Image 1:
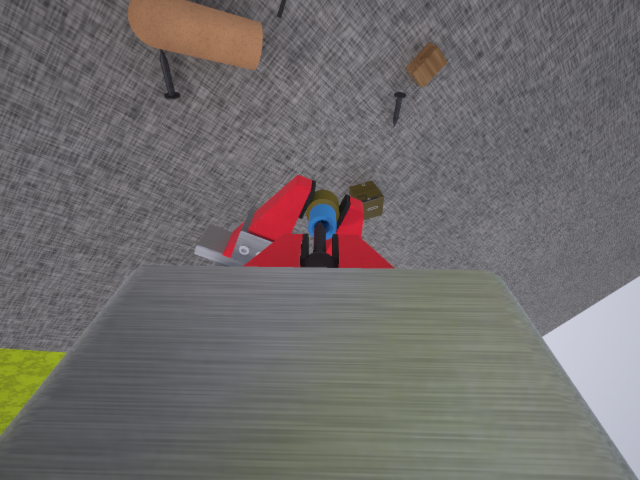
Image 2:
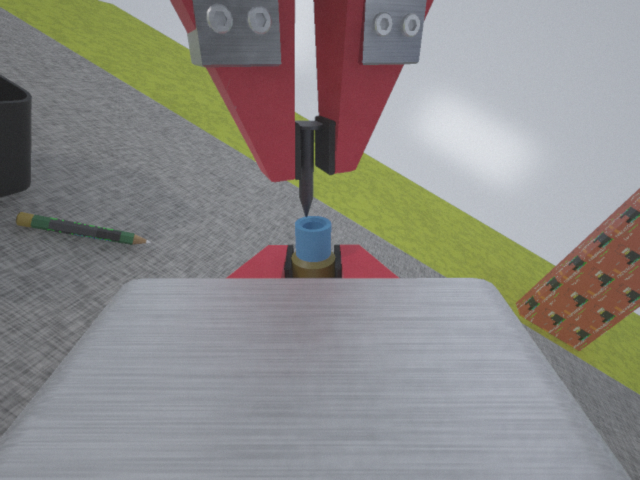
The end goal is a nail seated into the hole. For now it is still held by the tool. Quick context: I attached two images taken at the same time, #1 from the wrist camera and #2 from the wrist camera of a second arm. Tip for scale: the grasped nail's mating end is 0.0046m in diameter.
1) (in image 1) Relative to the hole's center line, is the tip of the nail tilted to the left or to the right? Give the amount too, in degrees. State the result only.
left, 1°
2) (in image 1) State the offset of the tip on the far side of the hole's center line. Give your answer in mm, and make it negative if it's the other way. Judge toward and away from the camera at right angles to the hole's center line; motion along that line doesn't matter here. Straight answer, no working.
-3.5
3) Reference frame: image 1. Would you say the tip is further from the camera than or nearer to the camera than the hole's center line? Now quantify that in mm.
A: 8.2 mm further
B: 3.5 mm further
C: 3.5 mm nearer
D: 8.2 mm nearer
C
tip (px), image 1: x=320, y=222
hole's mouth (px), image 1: x=322, y=228
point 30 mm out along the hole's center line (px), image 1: x=320, y=273
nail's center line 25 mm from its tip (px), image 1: x=319, y=258
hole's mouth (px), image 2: x=313, y=223
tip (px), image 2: x=306, y=216
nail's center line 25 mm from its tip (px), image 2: x=306, y=138
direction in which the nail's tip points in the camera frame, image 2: [-0.02, 0.88, 0.47]
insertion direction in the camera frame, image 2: [0.00, 0.88, 0.48]
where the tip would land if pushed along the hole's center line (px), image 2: x=306, y=219
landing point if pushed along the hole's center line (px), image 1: x=320, y=220
